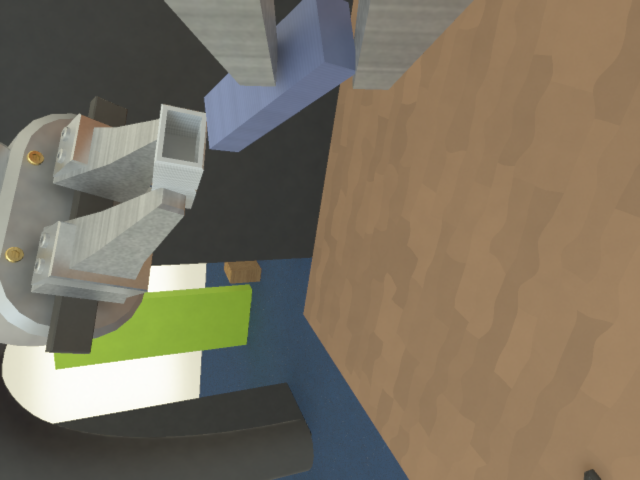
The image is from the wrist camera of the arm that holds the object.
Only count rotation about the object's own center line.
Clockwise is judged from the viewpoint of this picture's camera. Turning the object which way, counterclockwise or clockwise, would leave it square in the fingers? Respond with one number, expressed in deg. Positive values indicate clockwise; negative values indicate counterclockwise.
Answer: +10.9

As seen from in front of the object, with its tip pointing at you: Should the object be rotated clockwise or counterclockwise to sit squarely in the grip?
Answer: counterclockwise

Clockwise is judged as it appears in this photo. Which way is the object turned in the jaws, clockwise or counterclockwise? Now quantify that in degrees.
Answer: 10.9° counterclockwise

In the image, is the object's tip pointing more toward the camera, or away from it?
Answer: away
